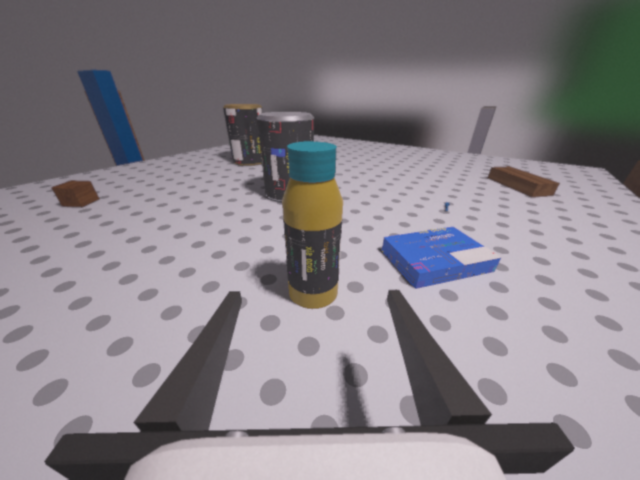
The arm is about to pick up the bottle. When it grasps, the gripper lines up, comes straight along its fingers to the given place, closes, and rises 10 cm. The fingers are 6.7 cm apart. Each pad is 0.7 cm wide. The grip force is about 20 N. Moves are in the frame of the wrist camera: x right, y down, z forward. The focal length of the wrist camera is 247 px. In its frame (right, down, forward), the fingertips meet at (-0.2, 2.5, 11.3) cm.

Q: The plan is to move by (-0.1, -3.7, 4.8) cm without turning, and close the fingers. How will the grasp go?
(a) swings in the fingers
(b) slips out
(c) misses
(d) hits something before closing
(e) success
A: e

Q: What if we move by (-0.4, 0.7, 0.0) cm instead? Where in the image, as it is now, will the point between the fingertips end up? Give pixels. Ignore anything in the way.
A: (305, 309)

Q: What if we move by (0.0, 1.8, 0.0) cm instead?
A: (314, 334)

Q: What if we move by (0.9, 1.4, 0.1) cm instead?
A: (335, 324)
